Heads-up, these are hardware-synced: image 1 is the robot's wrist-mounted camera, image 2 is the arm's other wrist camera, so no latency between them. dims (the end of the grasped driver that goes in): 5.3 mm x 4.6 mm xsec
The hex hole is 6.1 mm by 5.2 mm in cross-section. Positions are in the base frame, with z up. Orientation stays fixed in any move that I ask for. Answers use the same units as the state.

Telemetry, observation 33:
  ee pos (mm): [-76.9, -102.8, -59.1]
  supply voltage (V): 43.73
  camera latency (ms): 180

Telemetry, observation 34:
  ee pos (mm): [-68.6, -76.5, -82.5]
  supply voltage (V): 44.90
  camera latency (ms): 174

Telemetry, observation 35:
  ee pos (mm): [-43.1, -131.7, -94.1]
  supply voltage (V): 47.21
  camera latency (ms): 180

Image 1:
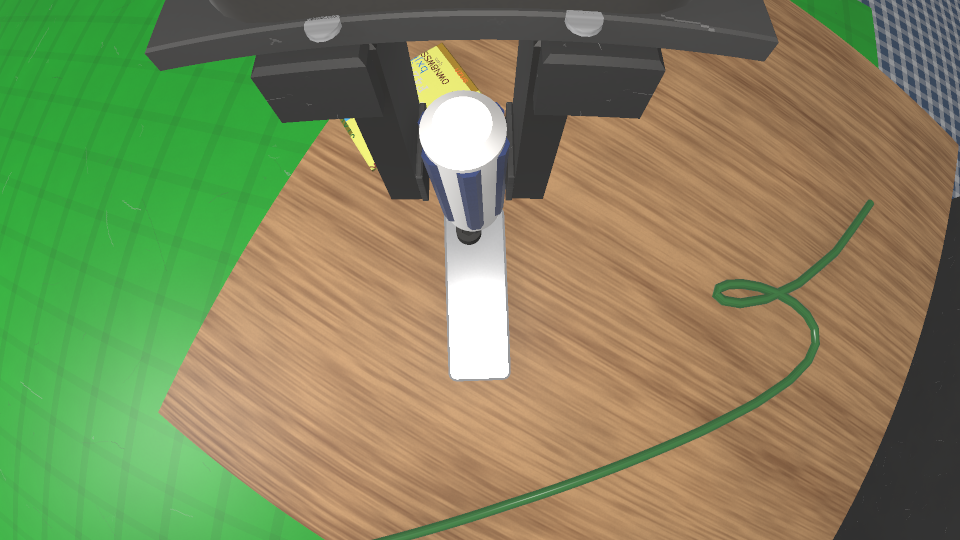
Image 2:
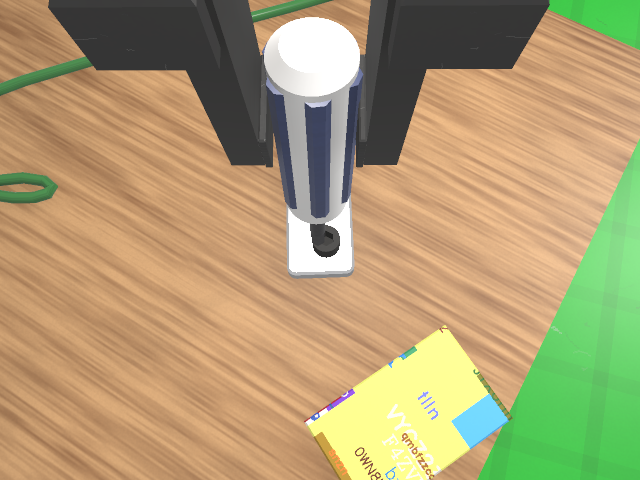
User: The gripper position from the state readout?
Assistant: [-43.1, -131.7, -94.1]
